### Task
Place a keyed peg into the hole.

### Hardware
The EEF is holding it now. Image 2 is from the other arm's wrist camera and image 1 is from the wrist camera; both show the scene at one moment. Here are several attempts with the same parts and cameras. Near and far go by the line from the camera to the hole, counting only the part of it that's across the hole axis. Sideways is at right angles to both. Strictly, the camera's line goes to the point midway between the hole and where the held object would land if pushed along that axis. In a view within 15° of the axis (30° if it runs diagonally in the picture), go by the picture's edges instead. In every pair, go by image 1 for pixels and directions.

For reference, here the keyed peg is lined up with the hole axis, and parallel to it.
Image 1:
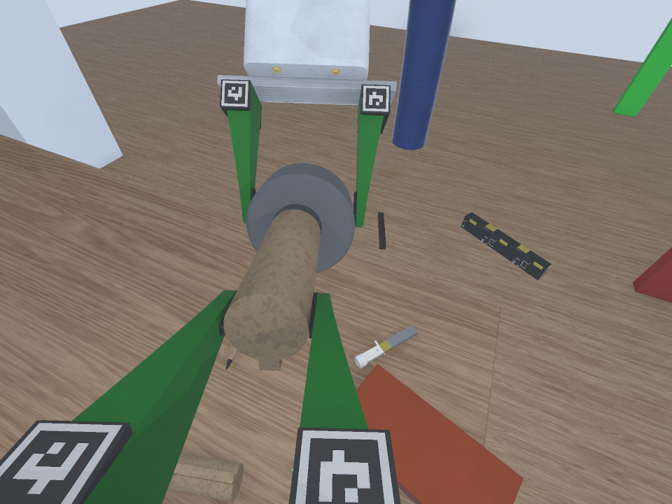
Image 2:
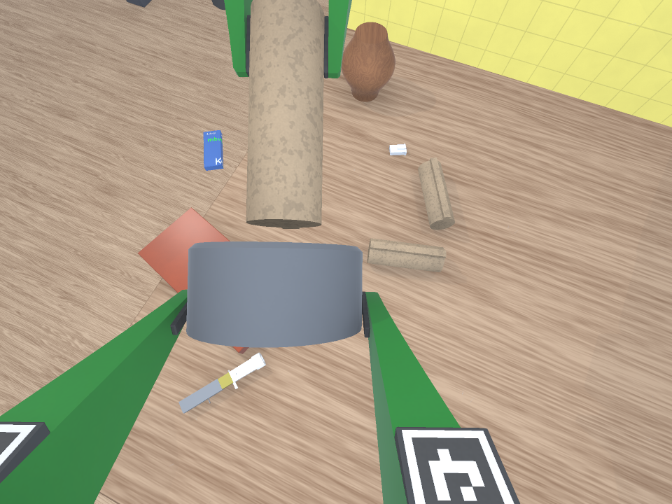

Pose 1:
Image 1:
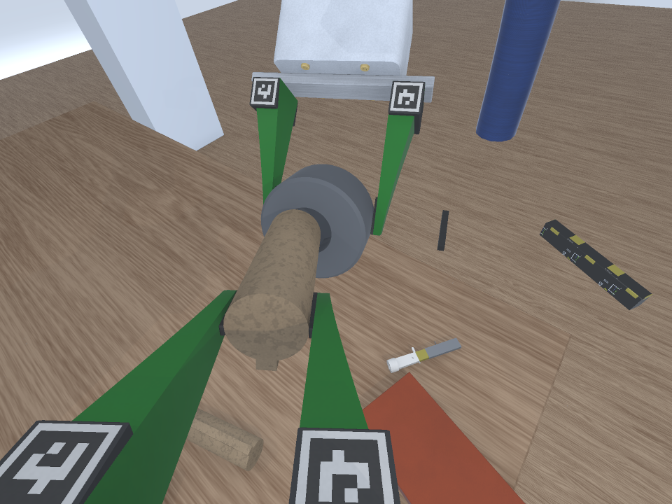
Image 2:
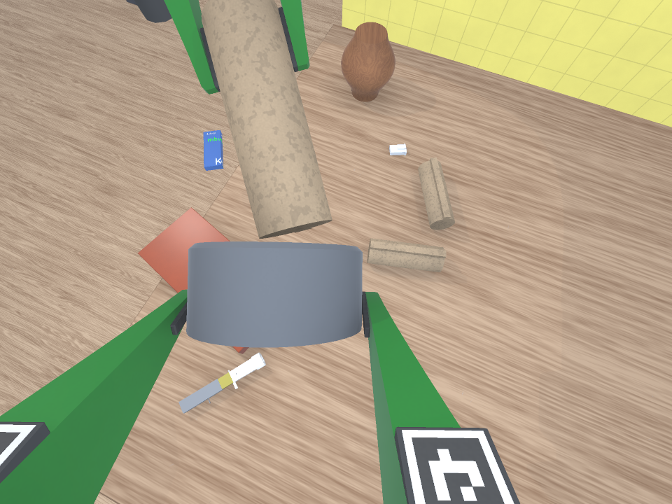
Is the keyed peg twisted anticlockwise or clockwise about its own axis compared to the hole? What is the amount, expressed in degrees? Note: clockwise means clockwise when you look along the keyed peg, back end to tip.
4° clockwise
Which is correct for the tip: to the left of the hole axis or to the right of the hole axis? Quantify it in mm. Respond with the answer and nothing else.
4.1 mm left
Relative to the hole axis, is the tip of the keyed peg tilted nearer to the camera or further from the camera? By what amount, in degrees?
12° further
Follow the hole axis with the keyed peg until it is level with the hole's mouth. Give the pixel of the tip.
(299, 228)
